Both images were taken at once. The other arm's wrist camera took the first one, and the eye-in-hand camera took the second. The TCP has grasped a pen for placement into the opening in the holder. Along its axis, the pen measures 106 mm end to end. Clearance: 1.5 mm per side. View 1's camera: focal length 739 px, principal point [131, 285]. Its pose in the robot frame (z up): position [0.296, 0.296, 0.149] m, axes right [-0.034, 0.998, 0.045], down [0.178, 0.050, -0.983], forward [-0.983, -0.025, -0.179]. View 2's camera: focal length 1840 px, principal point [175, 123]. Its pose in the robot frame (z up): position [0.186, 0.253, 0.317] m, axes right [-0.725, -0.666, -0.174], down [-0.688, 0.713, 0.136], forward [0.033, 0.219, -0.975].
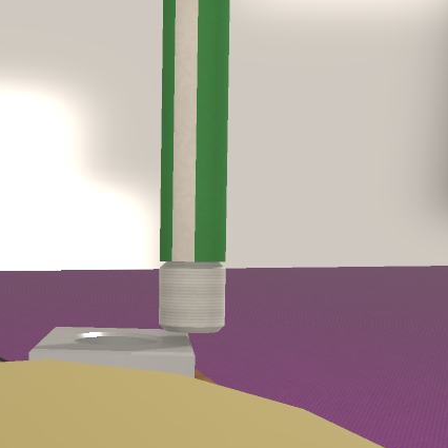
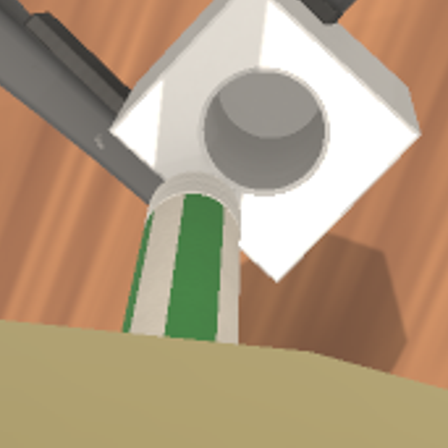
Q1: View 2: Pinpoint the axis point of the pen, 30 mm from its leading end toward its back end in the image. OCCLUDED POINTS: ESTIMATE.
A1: [184, 297]
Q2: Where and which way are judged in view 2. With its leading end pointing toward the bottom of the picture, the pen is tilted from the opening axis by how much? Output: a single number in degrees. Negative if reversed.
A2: -1
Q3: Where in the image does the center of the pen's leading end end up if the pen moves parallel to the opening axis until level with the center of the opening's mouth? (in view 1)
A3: [191, 339]
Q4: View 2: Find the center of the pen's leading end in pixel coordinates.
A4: [194, 214]
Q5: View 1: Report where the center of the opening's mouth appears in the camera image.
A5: [116, 338]
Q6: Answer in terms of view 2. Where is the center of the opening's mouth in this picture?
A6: [263, 132]
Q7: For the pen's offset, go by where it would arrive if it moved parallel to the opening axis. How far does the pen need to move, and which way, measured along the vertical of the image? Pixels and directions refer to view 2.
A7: 9 mm toward the top
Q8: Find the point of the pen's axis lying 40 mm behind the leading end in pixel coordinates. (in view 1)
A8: [195, 69]
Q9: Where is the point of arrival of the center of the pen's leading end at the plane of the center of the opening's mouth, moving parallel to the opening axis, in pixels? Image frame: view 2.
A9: [195, 211]
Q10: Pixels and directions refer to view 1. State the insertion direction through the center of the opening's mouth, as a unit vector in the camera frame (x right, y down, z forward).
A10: [-0.02, 1.00, 0.07]
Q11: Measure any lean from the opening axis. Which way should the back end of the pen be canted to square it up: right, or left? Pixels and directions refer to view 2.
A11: It should be canted left.
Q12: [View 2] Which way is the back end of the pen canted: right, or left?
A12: It's canted right.
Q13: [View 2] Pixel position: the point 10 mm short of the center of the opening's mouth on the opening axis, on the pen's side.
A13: [261, 151]
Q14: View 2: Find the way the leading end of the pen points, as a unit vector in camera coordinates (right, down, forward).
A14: [0.04, -0.21, 0.98]
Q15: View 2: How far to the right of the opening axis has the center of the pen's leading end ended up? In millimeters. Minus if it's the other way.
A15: -7
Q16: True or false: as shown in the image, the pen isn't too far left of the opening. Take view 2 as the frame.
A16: False
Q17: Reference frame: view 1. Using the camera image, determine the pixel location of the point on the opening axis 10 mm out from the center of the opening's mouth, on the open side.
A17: [117, 273]
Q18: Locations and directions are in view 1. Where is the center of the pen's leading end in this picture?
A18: [191, 330]
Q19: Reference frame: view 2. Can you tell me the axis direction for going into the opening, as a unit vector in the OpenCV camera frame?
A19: [0.08, -0.19, 0.98]
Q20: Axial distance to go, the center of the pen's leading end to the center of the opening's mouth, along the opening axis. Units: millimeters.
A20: 1 mm
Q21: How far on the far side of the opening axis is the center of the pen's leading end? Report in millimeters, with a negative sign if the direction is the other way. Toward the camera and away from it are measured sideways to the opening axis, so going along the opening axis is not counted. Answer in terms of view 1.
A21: 1
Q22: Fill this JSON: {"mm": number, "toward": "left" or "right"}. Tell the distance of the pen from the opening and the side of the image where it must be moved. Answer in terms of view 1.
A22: {"mm": 12, "toward": "left"}
